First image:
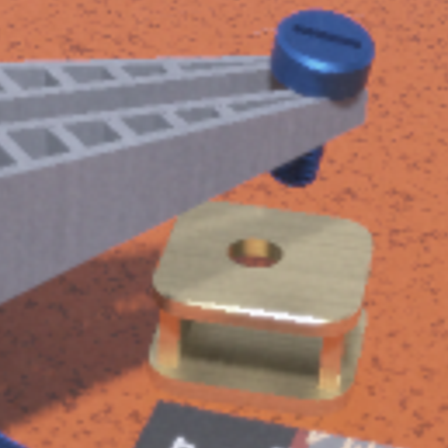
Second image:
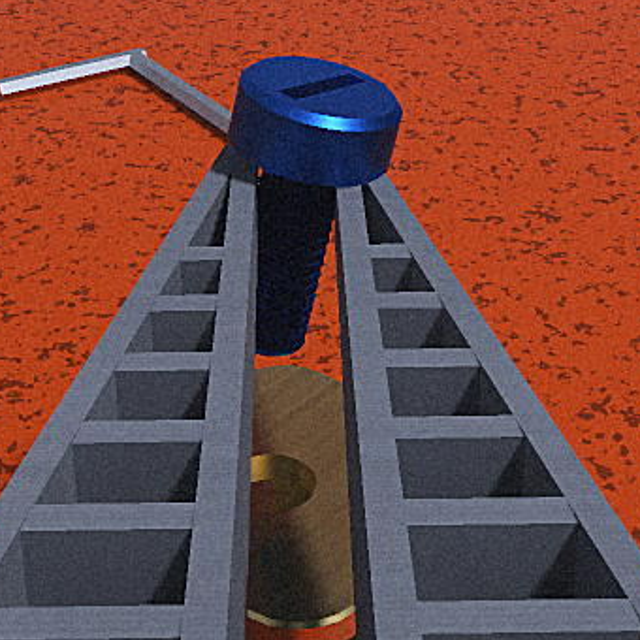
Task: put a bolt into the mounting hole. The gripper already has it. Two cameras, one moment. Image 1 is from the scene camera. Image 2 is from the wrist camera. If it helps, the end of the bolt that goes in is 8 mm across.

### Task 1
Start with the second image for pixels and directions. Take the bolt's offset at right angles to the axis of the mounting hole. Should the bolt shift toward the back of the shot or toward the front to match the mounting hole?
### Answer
Toward the front

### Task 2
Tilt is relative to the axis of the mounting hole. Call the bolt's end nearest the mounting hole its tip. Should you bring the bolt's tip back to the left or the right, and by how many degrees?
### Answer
The right, 13°

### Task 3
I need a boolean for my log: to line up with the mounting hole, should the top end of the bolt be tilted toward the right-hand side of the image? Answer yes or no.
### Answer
no

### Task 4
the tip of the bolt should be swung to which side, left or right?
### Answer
right
